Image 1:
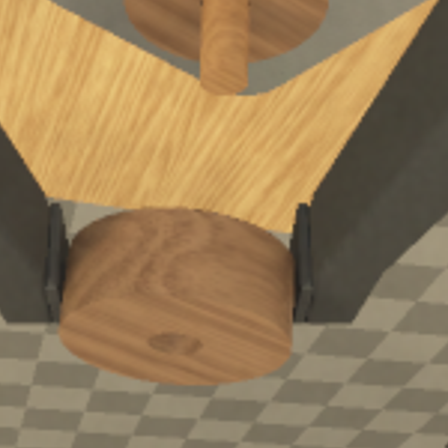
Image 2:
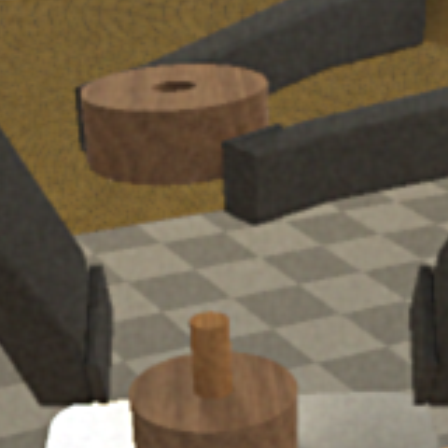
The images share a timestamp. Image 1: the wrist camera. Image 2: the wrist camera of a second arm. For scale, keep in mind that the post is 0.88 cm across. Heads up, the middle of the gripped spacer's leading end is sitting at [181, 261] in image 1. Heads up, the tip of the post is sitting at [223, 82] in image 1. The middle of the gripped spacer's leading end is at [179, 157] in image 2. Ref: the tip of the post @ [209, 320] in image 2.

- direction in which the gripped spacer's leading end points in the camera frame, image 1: [0.08, -0.91, 0.41]
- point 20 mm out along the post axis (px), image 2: [204, 235]
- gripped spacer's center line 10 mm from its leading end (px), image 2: [175, 111]

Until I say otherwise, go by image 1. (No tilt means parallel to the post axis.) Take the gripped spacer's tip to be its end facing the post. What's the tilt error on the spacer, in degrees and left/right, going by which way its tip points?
2° right

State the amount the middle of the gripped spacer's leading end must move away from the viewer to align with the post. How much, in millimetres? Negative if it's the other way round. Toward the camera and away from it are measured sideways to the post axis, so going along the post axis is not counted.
-1
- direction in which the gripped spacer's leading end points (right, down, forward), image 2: [0.05, 0.90, 0.43]
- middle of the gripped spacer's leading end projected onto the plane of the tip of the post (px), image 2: [188, 312]

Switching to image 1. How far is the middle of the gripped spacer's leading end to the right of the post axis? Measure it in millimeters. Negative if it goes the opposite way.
-6

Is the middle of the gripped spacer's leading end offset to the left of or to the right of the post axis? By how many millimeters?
6 mm left
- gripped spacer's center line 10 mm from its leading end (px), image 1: [177, 315]
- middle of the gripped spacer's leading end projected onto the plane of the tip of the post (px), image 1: [189, 83]
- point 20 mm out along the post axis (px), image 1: [221, 178]
